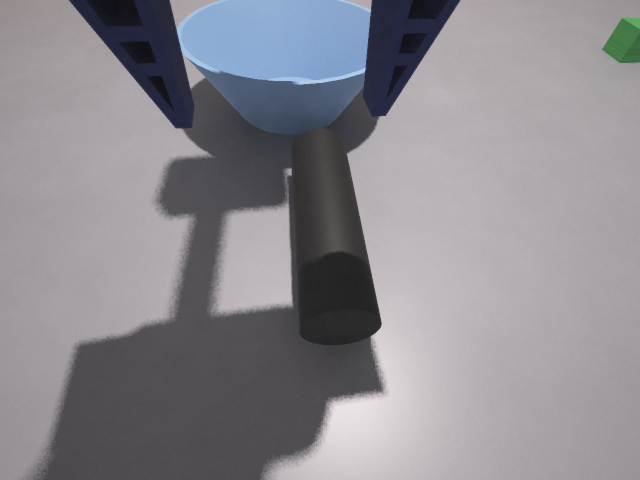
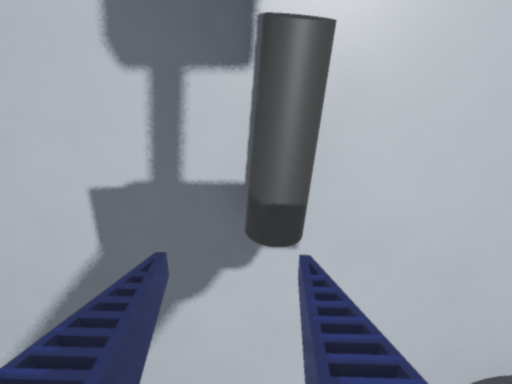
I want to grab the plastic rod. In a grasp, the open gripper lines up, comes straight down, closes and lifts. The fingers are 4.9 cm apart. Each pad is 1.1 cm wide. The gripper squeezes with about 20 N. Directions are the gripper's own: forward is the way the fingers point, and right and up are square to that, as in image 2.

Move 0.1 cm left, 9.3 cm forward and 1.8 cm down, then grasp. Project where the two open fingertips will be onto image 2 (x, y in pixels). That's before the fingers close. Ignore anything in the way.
[203, 194] and [286, 195]

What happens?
A finger hits the plastic rod on the way in.
